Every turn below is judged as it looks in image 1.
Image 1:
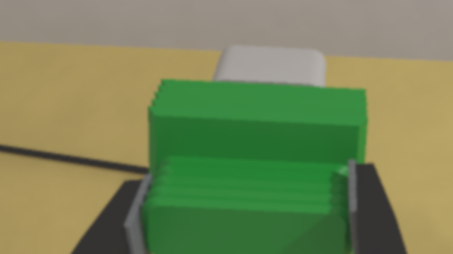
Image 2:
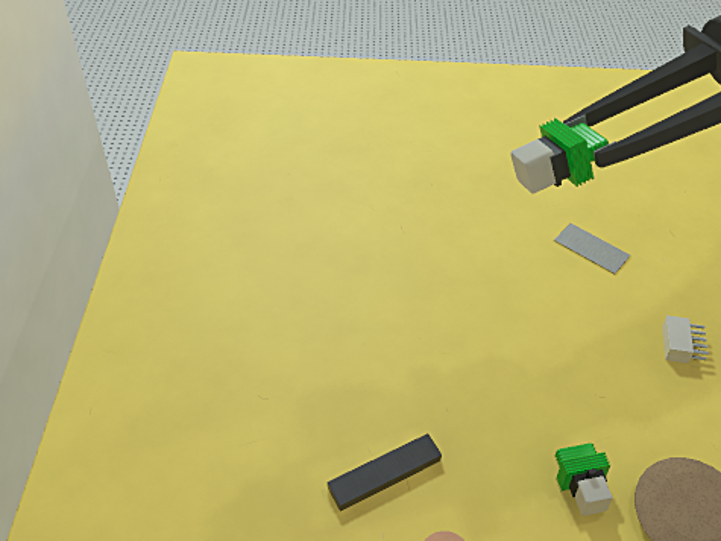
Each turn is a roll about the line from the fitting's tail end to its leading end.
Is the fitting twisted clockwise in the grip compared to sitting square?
yes
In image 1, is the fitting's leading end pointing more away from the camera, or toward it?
away
